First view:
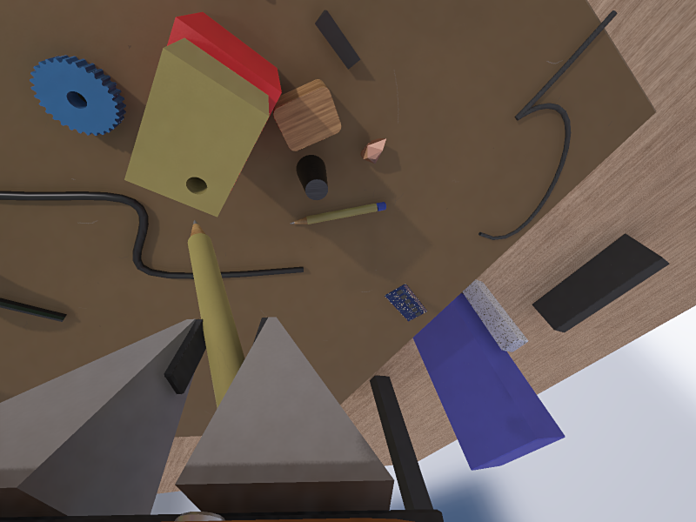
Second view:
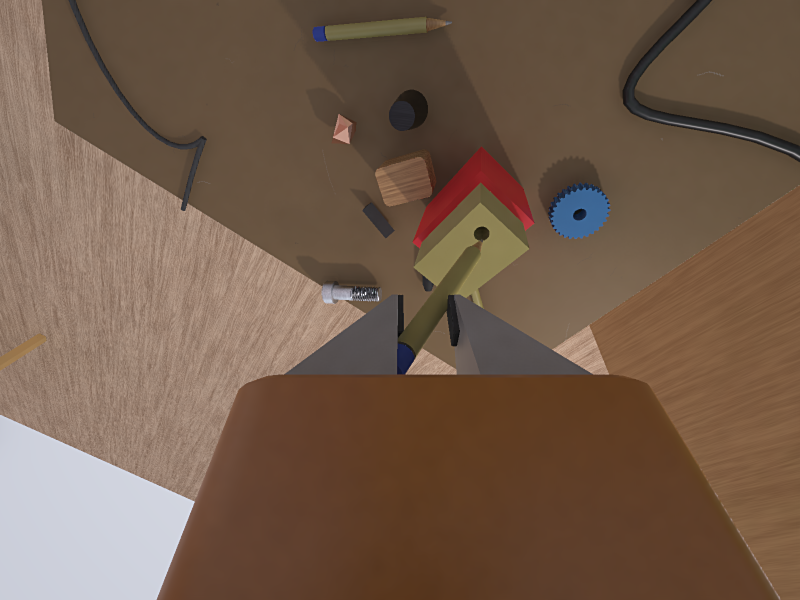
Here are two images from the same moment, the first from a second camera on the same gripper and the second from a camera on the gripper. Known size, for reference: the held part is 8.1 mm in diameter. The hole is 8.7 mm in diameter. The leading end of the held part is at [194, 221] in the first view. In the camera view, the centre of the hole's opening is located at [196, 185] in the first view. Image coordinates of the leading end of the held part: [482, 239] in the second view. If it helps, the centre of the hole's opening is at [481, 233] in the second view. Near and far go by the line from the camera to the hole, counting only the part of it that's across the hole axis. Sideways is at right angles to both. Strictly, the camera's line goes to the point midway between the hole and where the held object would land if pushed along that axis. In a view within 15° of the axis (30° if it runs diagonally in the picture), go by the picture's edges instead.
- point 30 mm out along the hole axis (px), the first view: [183, 223]
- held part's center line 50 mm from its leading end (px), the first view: [213, 302]
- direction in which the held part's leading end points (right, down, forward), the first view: [-0.47, -0.58, 0.66]
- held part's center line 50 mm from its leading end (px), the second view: [446, 291]
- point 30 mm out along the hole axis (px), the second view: [481, 259]
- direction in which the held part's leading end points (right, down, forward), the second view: [0.46, -0.53, 0.71]
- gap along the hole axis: 20.2 mm
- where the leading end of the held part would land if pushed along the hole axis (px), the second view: [482, 223]
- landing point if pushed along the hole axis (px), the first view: [202, 197]

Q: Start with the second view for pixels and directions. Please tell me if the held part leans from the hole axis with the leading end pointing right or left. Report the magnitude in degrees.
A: right, 16°

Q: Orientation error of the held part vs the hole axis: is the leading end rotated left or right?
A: right

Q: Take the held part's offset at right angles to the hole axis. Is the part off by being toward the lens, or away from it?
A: Toward the lens, 5.8 mm.
